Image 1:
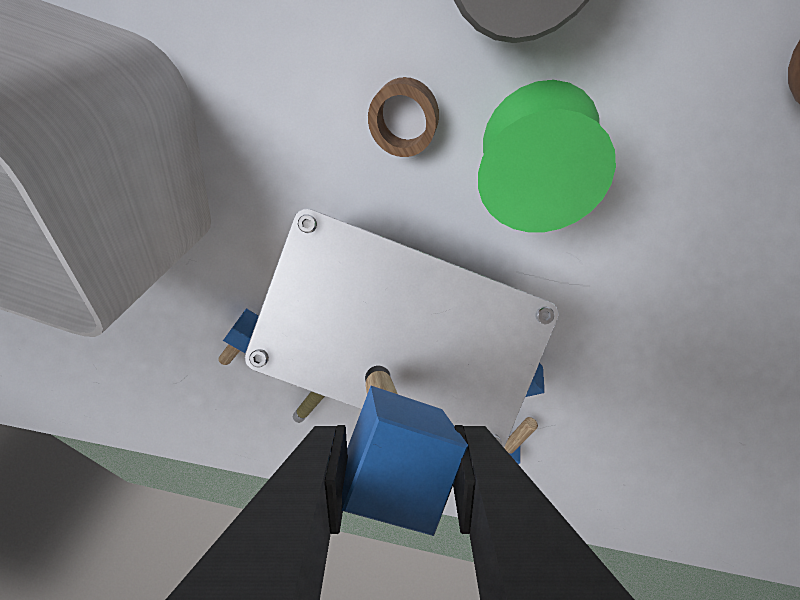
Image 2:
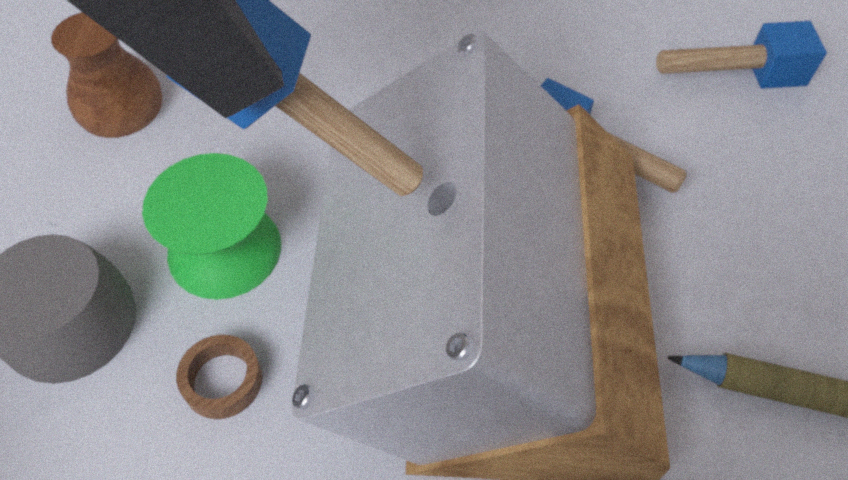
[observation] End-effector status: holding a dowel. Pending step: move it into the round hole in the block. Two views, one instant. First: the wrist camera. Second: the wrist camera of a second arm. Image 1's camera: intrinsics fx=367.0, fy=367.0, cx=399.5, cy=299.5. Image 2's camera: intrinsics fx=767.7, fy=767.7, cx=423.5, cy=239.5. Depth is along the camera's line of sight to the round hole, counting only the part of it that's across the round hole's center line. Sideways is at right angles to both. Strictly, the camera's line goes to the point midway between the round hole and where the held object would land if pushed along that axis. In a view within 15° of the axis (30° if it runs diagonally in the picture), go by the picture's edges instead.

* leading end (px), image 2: (413,182)
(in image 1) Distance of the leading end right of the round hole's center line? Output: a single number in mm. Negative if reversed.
0.4
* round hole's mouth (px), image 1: (378,378)
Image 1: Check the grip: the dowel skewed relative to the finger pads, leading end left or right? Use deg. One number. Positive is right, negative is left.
-8
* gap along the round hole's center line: 9.3 mm
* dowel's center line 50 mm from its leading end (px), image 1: (397,449)
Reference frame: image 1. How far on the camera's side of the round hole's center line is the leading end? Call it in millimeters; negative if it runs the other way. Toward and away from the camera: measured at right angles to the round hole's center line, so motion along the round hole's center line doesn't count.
1.2
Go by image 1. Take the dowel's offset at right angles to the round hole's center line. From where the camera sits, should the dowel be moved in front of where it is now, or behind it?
behind
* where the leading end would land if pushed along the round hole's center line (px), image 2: (438,200)
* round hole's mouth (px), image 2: (441,198)
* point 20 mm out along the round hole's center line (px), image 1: (376,396)
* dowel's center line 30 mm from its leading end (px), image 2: (319,113)
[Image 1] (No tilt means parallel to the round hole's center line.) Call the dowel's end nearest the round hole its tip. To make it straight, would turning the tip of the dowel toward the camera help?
Yes
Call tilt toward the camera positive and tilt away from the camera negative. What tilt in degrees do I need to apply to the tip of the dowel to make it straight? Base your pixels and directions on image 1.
+2°
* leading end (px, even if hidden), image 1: (378,383)
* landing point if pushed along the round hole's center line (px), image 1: (379,375)
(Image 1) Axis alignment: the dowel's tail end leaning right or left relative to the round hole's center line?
right
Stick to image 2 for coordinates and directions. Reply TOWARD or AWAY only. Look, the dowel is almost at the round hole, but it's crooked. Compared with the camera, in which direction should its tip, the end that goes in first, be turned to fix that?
AWAY
